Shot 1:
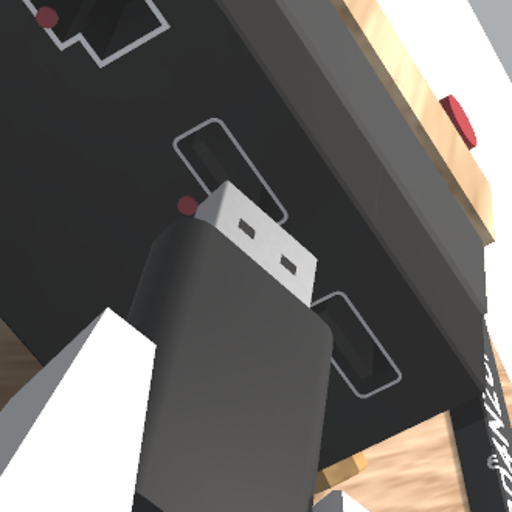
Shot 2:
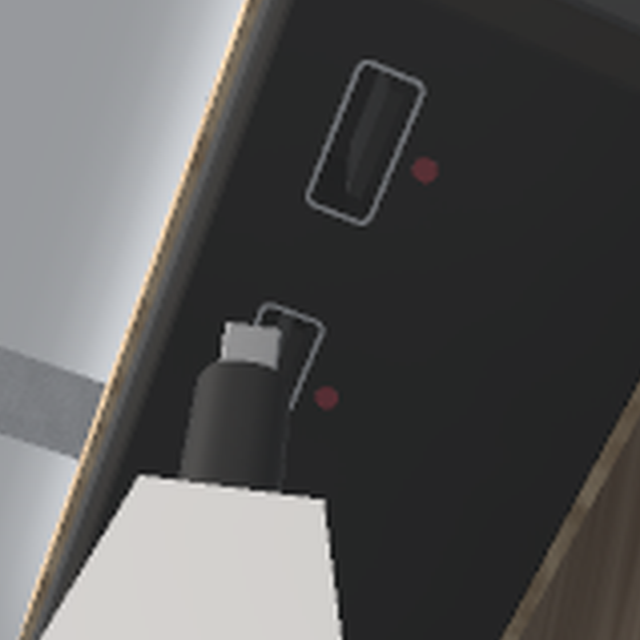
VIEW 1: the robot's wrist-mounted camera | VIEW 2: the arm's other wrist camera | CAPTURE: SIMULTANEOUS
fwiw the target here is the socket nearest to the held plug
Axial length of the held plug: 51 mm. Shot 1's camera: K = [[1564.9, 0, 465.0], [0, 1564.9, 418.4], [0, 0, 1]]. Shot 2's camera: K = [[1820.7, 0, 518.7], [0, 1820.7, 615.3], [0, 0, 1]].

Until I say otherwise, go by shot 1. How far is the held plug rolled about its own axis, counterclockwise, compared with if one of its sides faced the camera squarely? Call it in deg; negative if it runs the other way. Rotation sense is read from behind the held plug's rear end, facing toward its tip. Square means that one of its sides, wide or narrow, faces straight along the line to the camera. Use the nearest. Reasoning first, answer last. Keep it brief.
Across its tip, its midline runs from [211, 193] to [303, 272]
Square to the camera, that would run from [197, 218] to [318, 247]
So it's rolled about 31° clockwise
=> -31
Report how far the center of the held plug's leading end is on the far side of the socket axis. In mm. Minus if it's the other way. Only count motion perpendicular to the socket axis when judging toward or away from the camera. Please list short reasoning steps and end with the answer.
Shot 1: tip at [258, 233], socket at [231, 180]
Shot 2: tip at [247, 388], socket at [269, 375]
Let g be the gap along the axis, d the offset away from shot 1's camera, and s the offset to the right in shot 1
s ≈ 3.6 mm
In shot 1 it looks 4.3 mm out along the axis: 0.46 g + 0.89 d - 0.02 s = 4.3
In shot 2 it looks 1.3 mm out along the axis: 0.47 g - 0.48 d - 0.74 s = 1.3
Solving: g = 8.8 mm, d = 0.4 mm
=> 0.4
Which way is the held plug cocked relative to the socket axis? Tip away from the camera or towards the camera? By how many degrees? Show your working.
If it were straight, the held plug would be seen about 29° from end-on
It's seen about 29° from end-on
Its rear end leans 29 - 29 = 0°
=> 0°
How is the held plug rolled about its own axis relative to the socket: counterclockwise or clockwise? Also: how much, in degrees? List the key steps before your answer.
Across its tip, its midline runs from [211, 193] to [303, 272]
Matched to the socket, that would run from [223, 184] to [291, 280]
So it's rolled about 14° counterclockwise
=> counterclockwise, 14°
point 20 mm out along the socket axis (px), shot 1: [209, 279]
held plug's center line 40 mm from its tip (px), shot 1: [203, 478]
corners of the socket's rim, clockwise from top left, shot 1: [174, 142], [216, 119], [286, 217], [245, 239]
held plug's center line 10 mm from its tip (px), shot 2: [238, 450]
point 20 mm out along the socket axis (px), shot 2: [253, 492]
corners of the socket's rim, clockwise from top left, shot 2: [266, 305], [322, 325], [272, 442], [218, 423]
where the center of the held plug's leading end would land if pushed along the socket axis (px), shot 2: [255, 340]
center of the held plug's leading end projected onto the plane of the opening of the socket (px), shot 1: [265, 191]
